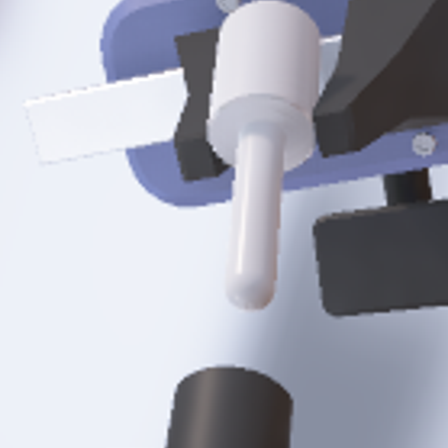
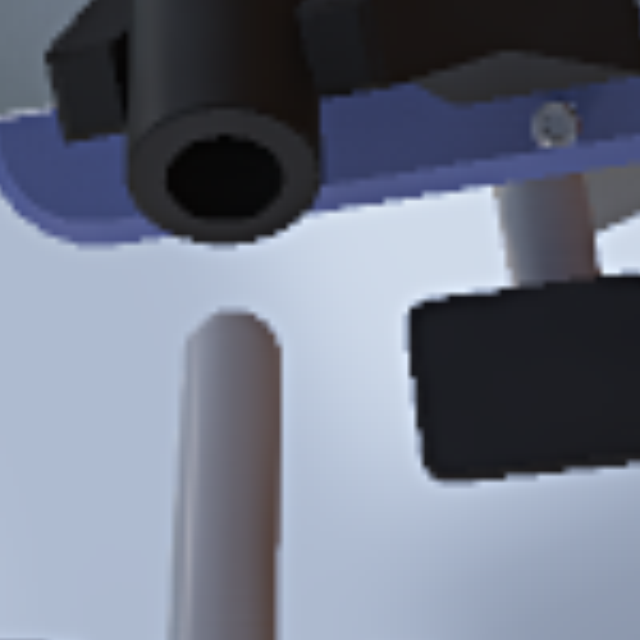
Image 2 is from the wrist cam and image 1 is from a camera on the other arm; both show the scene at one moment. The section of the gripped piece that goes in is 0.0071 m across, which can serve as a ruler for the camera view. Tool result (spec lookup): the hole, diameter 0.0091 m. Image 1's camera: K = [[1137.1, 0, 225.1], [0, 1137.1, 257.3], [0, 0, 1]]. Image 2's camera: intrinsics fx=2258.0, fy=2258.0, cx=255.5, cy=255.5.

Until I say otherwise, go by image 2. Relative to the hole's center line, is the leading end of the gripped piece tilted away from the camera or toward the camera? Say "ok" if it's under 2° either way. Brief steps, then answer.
If it were straight, the gripped piece would be seen about 47° from end-on
It's seen about 47° from end-on
Its back end leans 47 - 47 = 0°
Final answer: ok
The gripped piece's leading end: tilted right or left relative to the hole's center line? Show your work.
Leading end at (233, 323)
20 mm back along its center line: (225, 548)
If it were straight, that would be at (237, 548)
The difference has a component of 12.0 px left
At about 15.31 px/mm, that's 12.0 / 15.31 = 0.8 mm
Its back end leans asin(0.8 / 20) = 2° that way, so its leading end points right
Final answer: Right
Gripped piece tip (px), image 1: (248, 306)
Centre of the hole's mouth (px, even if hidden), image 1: (233, 398)
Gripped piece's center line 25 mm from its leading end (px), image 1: (258, 175)
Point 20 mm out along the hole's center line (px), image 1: (249, 277)
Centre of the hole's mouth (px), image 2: (224, 179)
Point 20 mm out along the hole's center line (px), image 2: (227, 378)
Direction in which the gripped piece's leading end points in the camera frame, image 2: [0.02, -0.72, 0.70]
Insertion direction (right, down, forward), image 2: [-0.02, -0.71, 0.70]
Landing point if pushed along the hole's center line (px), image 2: (230, 183)
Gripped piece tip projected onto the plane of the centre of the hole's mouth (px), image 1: (236, 396)
